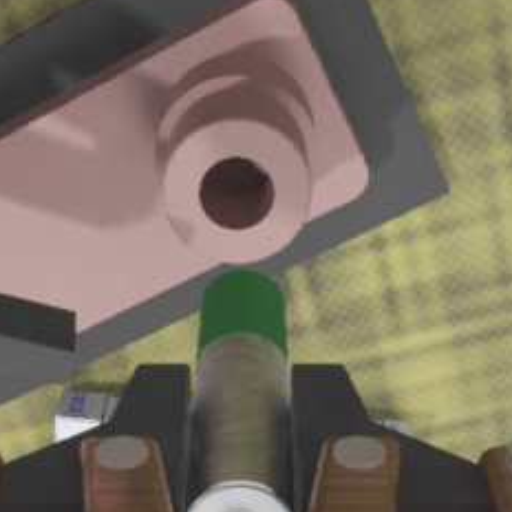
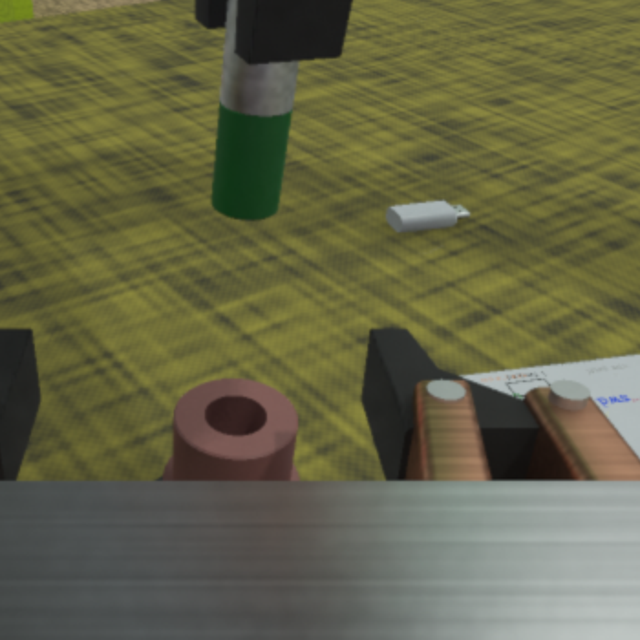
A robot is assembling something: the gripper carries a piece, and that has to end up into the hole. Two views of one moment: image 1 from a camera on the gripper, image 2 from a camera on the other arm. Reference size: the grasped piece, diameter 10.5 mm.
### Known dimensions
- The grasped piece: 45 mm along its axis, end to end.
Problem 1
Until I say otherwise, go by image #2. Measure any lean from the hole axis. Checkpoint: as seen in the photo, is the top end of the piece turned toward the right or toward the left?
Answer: right

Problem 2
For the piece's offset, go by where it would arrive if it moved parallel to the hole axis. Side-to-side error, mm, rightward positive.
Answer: -0.9 mm

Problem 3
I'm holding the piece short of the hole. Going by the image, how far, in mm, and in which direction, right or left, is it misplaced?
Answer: 0.9 mm, left

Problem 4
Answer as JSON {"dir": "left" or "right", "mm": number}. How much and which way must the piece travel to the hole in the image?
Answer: {"dir": "right", "mm": 0.9}

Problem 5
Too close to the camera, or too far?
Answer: Too far.
